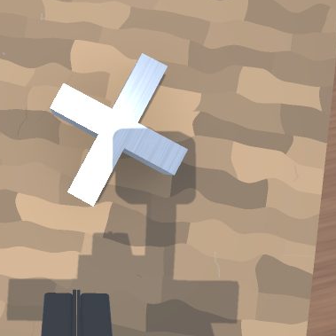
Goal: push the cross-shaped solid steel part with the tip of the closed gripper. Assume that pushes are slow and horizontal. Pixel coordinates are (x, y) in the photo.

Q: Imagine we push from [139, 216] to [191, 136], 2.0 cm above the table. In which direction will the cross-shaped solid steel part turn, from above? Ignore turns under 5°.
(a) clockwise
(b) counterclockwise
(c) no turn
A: b
